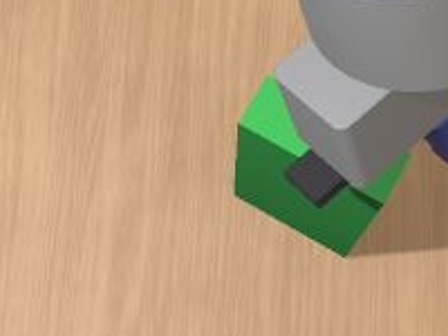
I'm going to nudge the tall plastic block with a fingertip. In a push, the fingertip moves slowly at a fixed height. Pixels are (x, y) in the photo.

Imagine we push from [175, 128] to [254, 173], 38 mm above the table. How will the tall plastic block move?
It slides along with almost no turn.
